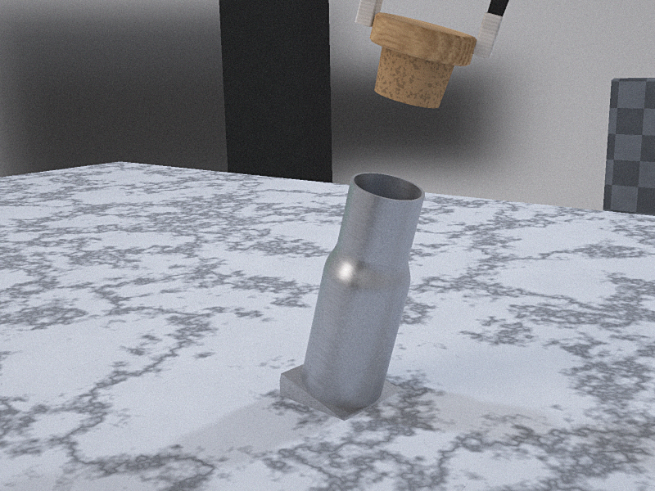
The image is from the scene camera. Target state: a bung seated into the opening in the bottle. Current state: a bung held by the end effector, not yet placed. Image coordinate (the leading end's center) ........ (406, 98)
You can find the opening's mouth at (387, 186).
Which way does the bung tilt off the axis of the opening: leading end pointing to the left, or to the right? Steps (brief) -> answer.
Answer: Leading end at (406, 98)
30 mm back along its center line: (424, 32)
If it were straight, that would be at (422, 32)
The difference has a component of 2.7 px to the right
At about 2.26 px/mm, that's 2.7 / 2.26 = 1.2 mm
Its tail end leans asin(1.2 / 30) = 2° that way, so its leading end points to the left
=> left
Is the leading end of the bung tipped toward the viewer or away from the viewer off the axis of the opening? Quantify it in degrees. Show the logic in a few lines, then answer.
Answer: If it were straight, the bung would be seen about 78° from end-on
It's seen about 81° from end-on
Its tail end leans 81 - 78 = 3° away from the viewer, so its leading end points toward the viewer
=> 3° toward
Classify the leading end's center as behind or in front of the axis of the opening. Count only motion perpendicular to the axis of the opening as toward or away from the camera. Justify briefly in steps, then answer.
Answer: Leading end at (406, 98), opening at (387, 186)
Gap along the axis ≈ 42.5 mm
Pushed straight in, it lands at (386, 184)
Its miss has a component of 1.7 px away from the viewer
Scale that way ≈ 0.67 px/mm
Offset = 1.7 / 0.67 = 2.5 mm
=> behind
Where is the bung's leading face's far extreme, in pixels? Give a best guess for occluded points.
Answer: (407, 93)
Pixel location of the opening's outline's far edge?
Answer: (390, 175)
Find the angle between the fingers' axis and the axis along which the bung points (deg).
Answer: 0
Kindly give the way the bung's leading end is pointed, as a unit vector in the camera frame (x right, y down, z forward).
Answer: [-0.23, 0.91, 0.36]
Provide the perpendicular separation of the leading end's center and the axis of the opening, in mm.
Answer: 2.7
